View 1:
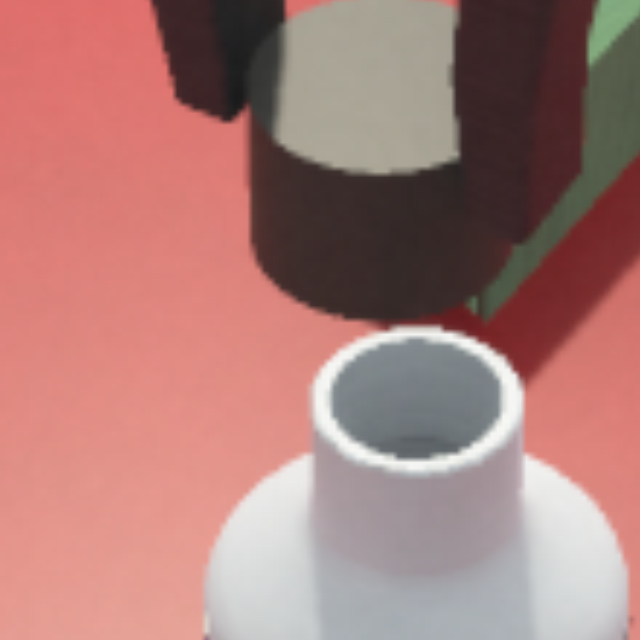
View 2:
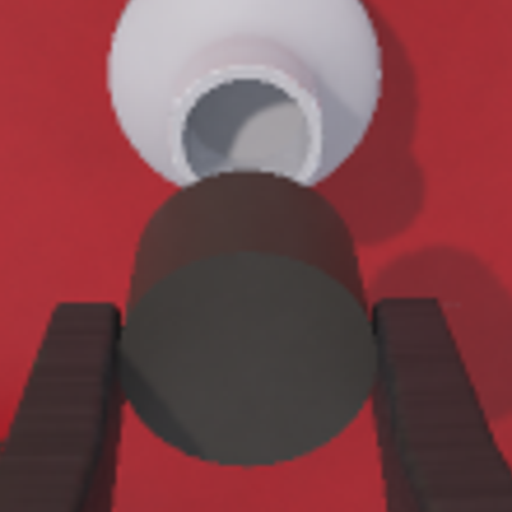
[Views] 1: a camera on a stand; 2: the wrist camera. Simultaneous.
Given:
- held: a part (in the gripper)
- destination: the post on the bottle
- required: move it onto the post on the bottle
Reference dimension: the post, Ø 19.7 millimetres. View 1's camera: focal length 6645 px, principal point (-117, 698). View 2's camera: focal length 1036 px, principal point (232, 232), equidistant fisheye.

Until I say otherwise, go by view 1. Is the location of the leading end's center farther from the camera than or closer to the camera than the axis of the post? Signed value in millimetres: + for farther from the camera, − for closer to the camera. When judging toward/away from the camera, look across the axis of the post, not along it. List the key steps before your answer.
View 1: leading end at (382, 233), post at (416, 398)
View 2: leading end at (245, 271), post at (246, 140)
Let g be the gap along the axis, d the offset away from view 1's camera, and s the offset to the right in view 1
s ≈ -3.1 mm
In view 1 it looks 14.7 mm out along the axis: 0.72 g + 0.69 d = 14.7
In view 2 it looks 13.9 mm out along the axis: 0.37 g - 0.79 d - 0.49 s = 13.9
Solving: g = 24.5 mm, d = -4.2 mm
=> -4.2

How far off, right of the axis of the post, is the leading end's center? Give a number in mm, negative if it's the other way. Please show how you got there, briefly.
Leading end at (382, 233), post at (416, 398)
Gap along the axis ≈ 24.5 mm
Pushed straight on, it lands at (383, 430)
Its miss has a component of 33.5 px left
Scale that way ≈ 10.88 px/mm
Offset = 33.5 / 10.88 = 3.1 mm
=> -3.1
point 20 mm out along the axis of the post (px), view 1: (416, 238)
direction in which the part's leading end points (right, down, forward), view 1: [0.06, 0.69, 0.72]
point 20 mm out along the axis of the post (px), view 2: (247, 208)
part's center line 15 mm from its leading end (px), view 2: (247, 349)
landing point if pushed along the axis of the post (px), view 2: (244, 178)

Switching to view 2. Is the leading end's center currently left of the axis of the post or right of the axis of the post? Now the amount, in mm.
left, 0.3 mm
